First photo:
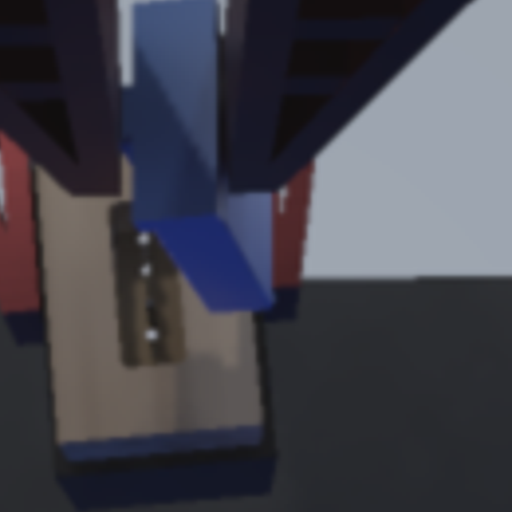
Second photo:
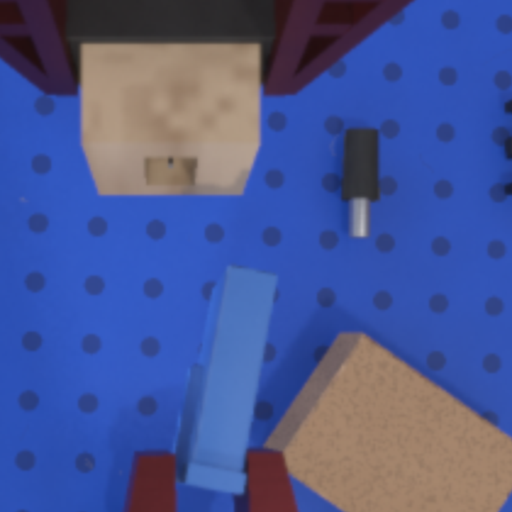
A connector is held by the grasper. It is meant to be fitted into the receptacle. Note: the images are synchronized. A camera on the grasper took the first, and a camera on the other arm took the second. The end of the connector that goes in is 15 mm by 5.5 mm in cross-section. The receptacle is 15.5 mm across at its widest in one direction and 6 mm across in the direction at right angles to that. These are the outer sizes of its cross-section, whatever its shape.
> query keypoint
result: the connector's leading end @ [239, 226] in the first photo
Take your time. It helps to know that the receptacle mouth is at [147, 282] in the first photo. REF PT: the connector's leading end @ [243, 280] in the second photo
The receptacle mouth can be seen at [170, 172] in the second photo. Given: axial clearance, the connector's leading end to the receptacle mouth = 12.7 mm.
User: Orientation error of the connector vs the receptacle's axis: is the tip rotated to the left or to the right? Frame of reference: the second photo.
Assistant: right
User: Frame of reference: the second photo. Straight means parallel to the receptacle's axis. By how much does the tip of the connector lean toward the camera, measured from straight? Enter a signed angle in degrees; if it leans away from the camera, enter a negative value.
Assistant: -5.5°
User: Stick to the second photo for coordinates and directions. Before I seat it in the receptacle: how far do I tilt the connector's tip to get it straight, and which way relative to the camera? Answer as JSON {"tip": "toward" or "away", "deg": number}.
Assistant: {"tip": "toward", "deg": 5.5}
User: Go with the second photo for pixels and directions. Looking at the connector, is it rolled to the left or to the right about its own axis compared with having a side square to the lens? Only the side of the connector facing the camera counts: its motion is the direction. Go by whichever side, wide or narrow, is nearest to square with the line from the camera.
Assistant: right
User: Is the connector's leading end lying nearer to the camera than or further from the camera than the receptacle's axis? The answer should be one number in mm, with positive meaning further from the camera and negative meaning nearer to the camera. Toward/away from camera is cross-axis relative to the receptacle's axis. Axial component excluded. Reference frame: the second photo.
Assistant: 0
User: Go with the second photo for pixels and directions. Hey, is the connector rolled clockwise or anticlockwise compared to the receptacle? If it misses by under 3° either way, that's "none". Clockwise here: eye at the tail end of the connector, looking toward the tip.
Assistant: clockwise
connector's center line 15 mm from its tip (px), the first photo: [200, 155]
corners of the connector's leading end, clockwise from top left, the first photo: [206, 145], [270, 138], [273, 310], [207, 315]
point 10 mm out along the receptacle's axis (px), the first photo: [141, 251]
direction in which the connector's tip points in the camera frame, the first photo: [0.24, 0.20, 0.95]
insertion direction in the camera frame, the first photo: [0.04, 0.13, 0.99]
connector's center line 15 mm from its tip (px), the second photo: [219, 410]
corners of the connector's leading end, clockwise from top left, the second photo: [228, 262], [279, 273], [256, 297], [212, 287]
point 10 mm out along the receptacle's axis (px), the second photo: [170, 257]
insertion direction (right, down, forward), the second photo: [0.00, -0.99, 0.10]
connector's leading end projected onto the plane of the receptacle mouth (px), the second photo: [243, 171]
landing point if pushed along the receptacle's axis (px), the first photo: [238, 267]
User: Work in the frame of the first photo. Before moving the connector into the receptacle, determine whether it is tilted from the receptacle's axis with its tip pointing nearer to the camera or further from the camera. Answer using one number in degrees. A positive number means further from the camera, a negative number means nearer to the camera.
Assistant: -5.0
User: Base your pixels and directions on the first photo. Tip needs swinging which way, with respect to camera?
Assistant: Away from the camera.
